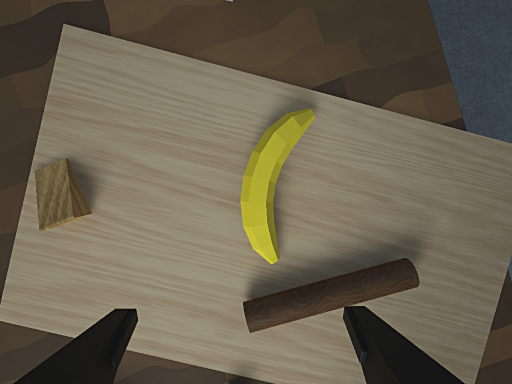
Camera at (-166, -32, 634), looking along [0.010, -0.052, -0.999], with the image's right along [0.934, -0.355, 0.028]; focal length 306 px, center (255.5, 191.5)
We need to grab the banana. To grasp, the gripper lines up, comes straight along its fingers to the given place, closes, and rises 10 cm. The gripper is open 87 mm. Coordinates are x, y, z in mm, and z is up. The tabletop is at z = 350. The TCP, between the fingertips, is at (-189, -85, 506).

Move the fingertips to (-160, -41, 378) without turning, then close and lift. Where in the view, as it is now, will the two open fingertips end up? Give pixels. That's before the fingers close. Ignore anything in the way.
(205, 185) and (309, 185)

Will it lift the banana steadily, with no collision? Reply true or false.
false

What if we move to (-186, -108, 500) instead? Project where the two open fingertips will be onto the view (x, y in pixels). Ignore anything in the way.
(168, 352) and (362, 349)

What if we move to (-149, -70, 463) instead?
(222, 230) and (375, 229)

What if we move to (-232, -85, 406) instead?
(131, 275) and (247, 274)

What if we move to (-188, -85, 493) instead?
(150, 299) and (335, 298)

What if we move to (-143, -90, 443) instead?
(244, 250) and (380, 249)

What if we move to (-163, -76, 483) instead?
(197, 257) and (370, 256)
